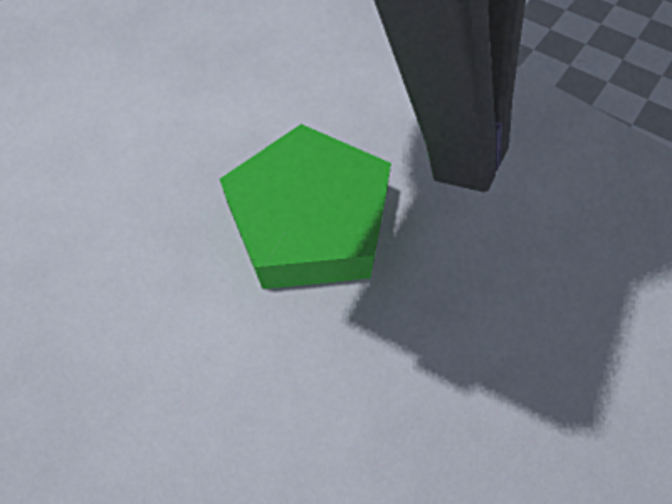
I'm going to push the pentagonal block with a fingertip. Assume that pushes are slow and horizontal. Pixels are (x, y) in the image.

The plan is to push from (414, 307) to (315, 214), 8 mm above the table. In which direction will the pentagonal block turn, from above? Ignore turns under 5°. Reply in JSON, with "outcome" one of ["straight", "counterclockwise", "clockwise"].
{"outcome": "straight"}
